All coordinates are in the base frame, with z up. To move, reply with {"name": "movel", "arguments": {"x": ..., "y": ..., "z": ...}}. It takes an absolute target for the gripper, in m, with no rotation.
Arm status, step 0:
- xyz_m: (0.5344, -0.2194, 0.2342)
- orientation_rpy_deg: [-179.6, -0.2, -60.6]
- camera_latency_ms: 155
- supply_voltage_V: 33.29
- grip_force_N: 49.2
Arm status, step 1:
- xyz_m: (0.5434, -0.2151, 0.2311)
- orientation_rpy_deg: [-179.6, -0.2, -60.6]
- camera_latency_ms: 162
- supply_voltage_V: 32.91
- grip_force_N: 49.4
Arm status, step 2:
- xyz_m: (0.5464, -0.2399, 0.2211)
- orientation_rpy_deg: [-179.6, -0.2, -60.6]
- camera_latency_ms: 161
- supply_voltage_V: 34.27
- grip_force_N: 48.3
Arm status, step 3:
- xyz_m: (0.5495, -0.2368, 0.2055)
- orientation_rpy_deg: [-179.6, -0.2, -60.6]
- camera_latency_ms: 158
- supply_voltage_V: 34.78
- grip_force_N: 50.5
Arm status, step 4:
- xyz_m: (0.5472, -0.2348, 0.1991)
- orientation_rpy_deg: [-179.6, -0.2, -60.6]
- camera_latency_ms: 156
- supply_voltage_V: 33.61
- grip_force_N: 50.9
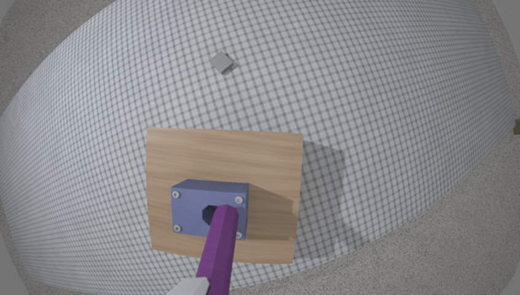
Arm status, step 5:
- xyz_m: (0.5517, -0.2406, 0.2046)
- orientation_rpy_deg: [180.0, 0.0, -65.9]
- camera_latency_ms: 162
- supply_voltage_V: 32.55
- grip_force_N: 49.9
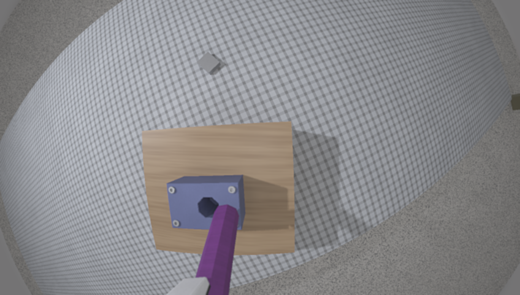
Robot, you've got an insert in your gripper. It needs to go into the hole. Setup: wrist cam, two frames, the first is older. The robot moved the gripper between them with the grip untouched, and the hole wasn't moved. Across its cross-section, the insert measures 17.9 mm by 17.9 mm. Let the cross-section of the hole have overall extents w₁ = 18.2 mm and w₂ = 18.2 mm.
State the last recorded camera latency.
162 ms
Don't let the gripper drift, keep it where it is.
{"name": "movel", "arguments": {"x": 0.5517, "y": -0.2406, "z": 0.2046}}
